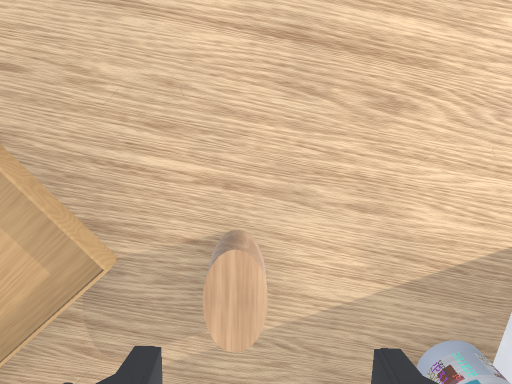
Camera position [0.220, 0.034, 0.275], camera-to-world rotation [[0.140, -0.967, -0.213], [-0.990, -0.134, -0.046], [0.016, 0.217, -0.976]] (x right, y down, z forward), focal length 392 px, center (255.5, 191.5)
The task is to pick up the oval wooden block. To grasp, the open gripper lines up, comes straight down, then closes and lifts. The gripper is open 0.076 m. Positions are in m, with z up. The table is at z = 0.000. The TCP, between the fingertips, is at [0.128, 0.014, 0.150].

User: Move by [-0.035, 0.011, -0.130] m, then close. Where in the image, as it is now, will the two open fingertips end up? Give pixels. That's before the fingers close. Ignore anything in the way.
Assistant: [182, 287] and [290, 288]

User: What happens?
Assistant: It's held firmly, and lifts cleanly.

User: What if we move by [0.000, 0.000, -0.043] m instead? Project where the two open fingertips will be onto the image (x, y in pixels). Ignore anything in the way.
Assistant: [182, 307] and [343, 309]

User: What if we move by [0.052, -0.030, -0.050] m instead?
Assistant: [261, 205] and [425, 208]

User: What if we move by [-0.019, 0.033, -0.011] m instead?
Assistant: [80, 381] and [272, 382]

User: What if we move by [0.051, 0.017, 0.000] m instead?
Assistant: [123, 228] and [351, 232]

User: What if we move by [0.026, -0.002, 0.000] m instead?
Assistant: [175, 303] and [392, 305]

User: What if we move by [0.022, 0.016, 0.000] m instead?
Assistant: [120, 308] and [338, 311]
